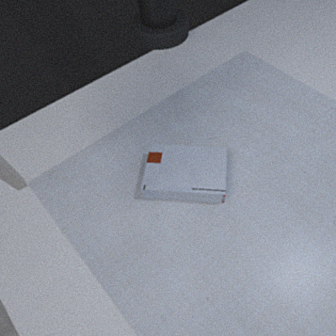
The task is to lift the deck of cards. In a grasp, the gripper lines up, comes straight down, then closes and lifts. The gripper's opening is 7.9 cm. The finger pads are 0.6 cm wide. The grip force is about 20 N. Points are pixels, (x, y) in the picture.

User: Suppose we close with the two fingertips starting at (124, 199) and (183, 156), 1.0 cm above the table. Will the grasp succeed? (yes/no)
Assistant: no
